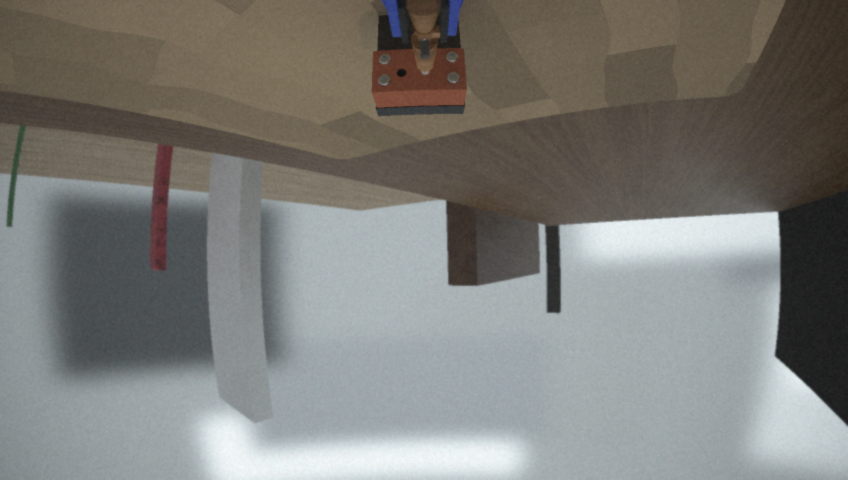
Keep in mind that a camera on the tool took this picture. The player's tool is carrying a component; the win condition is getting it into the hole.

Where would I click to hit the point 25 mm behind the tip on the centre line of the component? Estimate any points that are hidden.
(424, 43)
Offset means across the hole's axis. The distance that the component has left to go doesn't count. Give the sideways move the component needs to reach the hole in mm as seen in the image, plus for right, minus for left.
-10.0 mm
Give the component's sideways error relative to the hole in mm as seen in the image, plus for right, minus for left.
+10.0 mm
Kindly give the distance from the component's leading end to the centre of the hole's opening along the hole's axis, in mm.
1.4 mm
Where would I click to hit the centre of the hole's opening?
(401, 72)
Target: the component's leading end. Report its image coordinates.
(425, 70)
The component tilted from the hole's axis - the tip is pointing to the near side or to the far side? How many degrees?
Far side, 6°
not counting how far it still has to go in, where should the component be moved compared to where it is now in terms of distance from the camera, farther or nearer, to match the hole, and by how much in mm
farther, 0.9 mm
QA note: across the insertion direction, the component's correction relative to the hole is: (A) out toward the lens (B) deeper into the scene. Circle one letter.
B
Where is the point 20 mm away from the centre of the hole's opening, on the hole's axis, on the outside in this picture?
(397, 47)
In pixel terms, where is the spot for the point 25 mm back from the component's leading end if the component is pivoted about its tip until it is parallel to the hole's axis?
(424, 37)
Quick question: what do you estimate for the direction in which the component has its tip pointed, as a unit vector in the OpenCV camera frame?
[0.01, -0.06, 1.00]
